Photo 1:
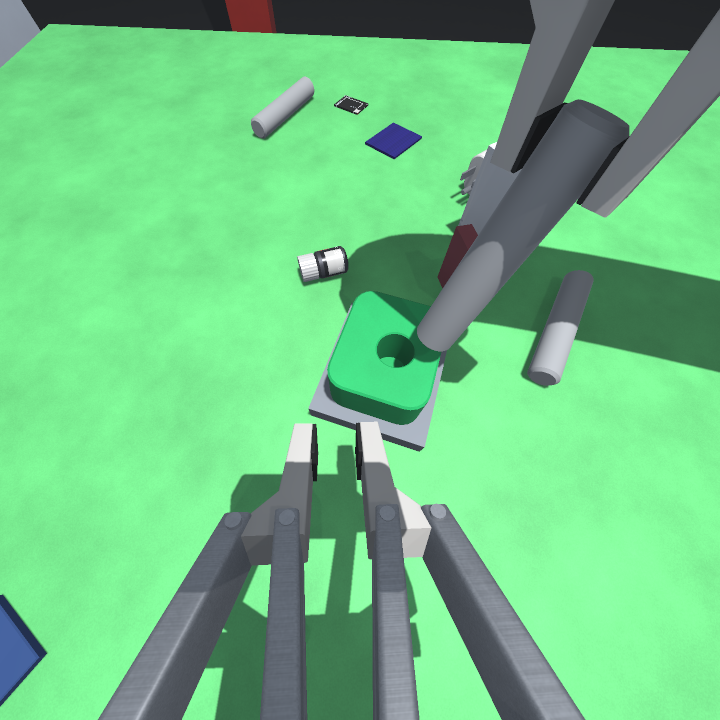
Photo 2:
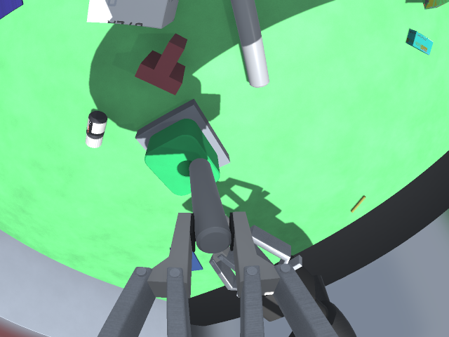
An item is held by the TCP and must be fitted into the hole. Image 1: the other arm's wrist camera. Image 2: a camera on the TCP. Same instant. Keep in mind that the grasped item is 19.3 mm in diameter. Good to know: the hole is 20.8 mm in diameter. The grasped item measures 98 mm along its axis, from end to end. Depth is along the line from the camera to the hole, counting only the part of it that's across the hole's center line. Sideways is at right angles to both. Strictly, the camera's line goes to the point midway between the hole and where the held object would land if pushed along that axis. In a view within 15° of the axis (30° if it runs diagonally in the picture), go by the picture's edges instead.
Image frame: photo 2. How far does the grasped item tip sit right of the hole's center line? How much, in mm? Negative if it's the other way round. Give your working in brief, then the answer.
Tip at (199, 167), hole at (187, 169)
Gap along the axis ≈ 12.6 mm
Pushed straight in, it lands at (199, 158)
Its miss has a component of 11.8 px right
Scale that way ≈ 1.05 px/mm
Offset = 11.8 / 1.05 = 11.2 mm
Answer: +11.2
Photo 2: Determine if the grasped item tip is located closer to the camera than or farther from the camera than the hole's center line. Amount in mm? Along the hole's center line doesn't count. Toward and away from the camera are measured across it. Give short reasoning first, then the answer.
Photo 2: tip at (199, 167), hole at (187, 169)
Photo 1: tip at (432, 338), hole at (395, 349)
Let g be the gap along the axis, d the offset away from photo 2's camera, and s the offset to the right in photo 2
s ≈ 11.2 mm
In photo 2 it looks -1.9 mm out along the axis: 0.65 g + 0.76 d - 0.03 s = -1.9
In photo 1 it looks 10.6 mm out along the axis: 0.49 g - 0.74 d - 0.46 s = 10.6
Solving: g = 12.7 mm, d = -12.9 mm
Answer: Closer, 12.9 mm
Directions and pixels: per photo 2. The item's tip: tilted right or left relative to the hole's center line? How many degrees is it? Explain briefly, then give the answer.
Tip at (199, 167)
50 mm back along its center line: (205, 196)
If it were straight, that would be at (201, 211)
The difference has a component of 3.4 px right
At about 1.4 px/mm, that's 3.4 / 1.4 = 2.4 mm
Its tail end leans asin(2.4 / 50) = 3° that way, so its tip points left
Answer: Left, 3°
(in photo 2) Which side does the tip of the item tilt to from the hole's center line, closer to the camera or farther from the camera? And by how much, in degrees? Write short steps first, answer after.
Tip at (199, 167)
50 mm back along its center line: (205, 196)
If it were straight, that would be at (201, 211)
The difference has a component of 12.8 px closer to the camera
At about 0.91 px/mm, that's 12.8 / 0.91 = 14.1 mm
Its tail end leans asin(14.1 / 50) = 16° that way, so its tip points farther from the camera
Answer: Farther, 16°
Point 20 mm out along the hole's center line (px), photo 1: (401, 330)
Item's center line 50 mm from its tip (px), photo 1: (492, 259)
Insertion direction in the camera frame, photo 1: [-0.01, 0.43, 0.90]
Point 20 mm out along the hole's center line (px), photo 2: (187, 183)
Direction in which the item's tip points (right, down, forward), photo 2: [-0.17, -0.41, 0.90]
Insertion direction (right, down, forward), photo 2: [-0.10, -0.65, 0.75]
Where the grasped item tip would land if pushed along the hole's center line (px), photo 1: (427, 349)
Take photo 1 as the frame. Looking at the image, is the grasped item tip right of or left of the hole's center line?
Right
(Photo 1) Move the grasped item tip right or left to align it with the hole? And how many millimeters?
Left, 15.9 mm
